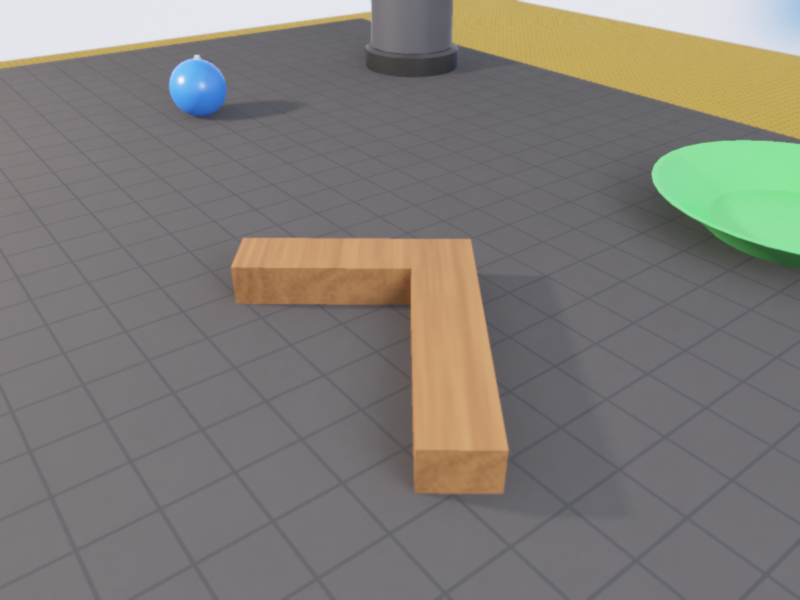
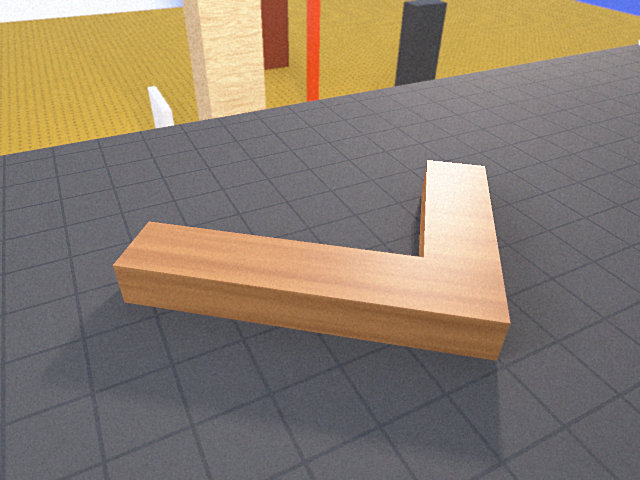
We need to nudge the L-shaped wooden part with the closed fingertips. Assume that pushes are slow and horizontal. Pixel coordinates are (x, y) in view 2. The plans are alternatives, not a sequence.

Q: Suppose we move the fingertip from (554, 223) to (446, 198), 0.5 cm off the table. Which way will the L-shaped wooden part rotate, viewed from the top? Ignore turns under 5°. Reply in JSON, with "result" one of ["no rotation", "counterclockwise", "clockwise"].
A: {"result": "counterclockwise"}

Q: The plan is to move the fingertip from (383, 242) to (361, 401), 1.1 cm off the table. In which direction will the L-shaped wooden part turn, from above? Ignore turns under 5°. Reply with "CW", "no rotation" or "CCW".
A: CW

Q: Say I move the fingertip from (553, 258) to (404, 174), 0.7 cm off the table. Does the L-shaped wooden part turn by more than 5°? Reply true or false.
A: true

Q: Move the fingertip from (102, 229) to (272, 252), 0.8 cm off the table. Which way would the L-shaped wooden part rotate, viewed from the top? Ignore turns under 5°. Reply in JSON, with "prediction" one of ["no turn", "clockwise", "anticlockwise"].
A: {"prediction": "no turn"}

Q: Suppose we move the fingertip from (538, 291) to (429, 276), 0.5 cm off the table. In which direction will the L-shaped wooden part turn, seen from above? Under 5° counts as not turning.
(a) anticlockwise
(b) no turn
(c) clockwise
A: b

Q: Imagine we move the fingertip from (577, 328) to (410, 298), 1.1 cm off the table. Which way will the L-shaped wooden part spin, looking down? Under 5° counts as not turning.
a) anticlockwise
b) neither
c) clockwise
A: c

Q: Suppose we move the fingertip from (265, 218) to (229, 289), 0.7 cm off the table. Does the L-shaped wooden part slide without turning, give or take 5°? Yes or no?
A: No

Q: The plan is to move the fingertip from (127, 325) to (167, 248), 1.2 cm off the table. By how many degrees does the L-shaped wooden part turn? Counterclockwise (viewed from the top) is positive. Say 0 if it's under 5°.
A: -16

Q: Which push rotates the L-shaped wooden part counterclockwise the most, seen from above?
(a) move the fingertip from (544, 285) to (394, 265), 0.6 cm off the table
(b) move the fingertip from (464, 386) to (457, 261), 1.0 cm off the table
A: (b)

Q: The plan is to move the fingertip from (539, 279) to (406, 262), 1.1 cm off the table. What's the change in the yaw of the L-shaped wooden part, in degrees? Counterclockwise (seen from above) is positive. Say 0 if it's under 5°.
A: 0

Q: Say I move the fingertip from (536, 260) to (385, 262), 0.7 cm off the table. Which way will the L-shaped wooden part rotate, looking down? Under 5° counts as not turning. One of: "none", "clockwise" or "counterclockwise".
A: none
